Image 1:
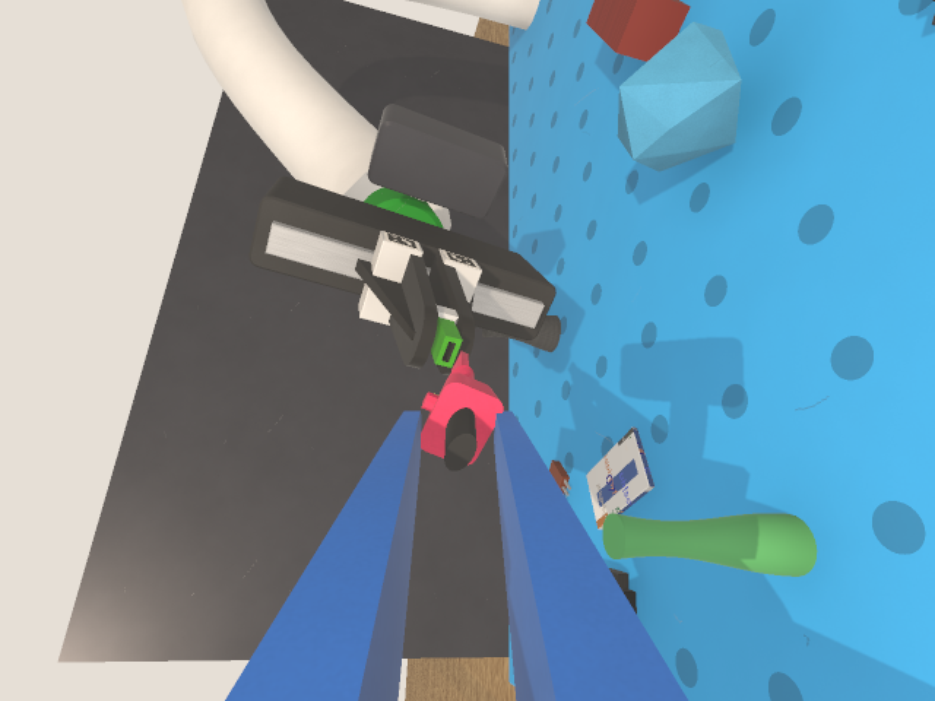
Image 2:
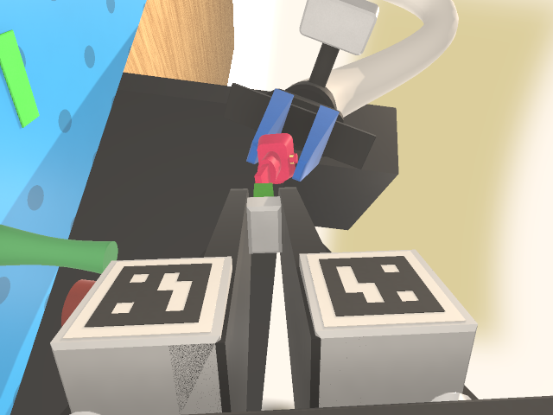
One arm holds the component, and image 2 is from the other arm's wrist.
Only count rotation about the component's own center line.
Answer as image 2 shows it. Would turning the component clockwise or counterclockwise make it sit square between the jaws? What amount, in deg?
25° clockwise
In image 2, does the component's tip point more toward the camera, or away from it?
toward
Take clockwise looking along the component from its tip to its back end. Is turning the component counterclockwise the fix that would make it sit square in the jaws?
no
